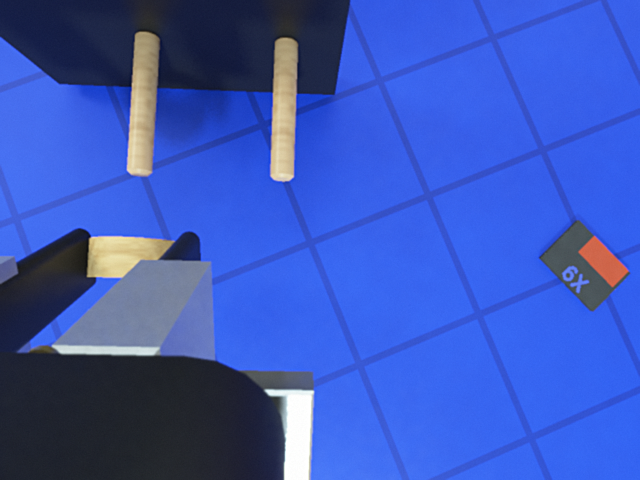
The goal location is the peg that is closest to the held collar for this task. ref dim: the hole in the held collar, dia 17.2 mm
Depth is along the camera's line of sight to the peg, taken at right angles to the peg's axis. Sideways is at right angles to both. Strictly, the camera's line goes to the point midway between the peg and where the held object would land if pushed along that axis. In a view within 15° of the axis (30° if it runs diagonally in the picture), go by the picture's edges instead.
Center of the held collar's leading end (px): (137, 240)
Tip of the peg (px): (139, 174)
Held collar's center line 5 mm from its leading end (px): (136, 256)
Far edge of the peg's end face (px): (139, 176)
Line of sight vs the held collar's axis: 86 deg
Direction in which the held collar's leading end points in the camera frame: [0.02, -1.00, 0.08]
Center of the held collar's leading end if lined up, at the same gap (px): (135, 240)
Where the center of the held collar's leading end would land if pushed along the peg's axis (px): (141, 175)
